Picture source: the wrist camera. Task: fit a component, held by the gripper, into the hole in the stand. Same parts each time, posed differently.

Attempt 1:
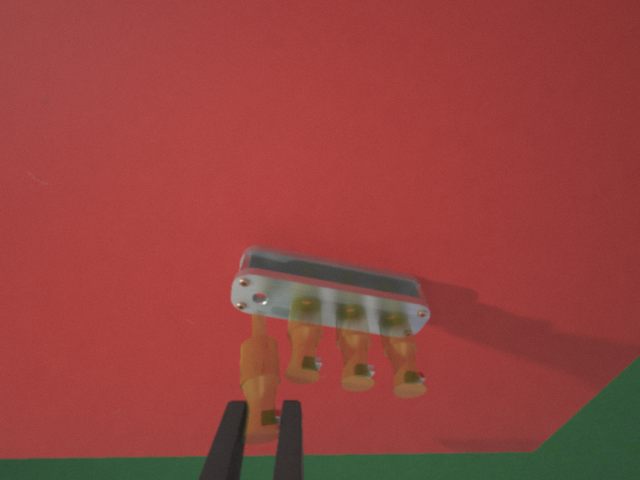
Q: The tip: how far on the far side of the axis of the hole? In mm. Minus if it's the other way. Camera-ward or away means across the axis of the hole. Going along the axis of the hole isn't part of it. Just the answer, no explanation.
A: 6
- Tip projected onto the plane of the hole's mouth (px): (260,307)
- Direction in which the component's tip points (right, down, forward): [-0.18, -0.62, 0.76]
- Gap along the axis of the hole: 4 mm

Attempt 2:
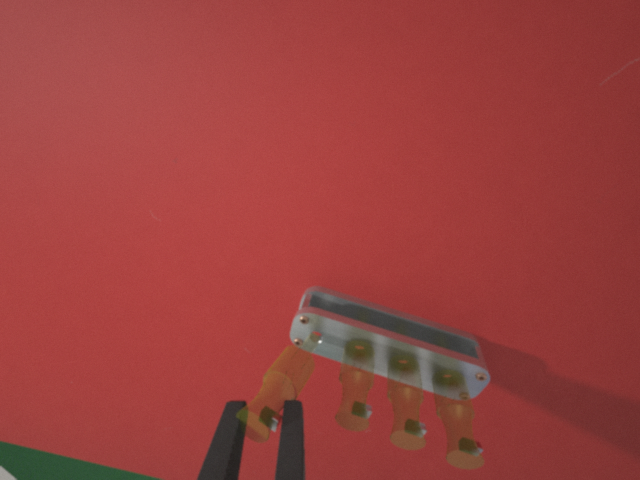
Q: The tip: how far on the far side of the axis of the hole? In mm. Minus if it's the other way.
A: -2
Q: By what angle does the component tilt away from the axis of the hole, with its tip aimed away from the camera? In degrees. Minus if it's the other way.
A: 8
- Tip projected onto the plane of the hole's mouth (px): (315,334)
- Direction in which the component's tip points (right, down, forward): [0.40, -0.29, 0.87]
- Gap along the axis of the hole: 3 mm

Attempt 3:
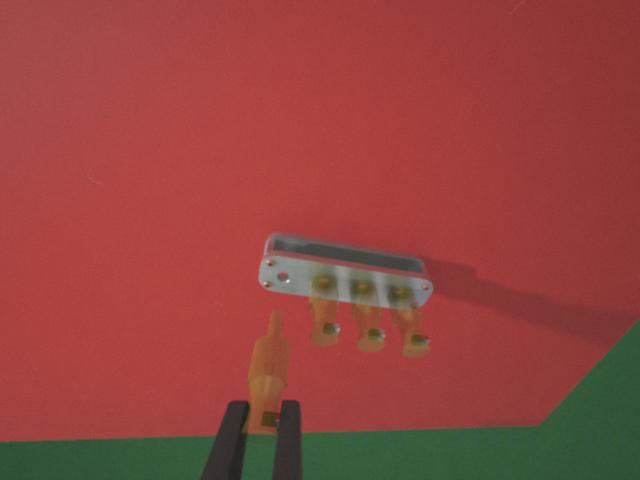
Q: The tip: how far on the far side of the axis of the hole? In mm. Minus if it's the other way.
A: 0
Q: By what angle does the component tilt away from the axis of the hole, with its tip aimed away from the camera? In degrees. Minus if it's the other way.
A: 0
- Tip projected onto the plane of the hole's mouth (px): (283,277)
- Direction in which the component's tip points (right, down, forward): [0.01, -0.62, 0.79]
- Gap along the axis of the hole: 25 mm
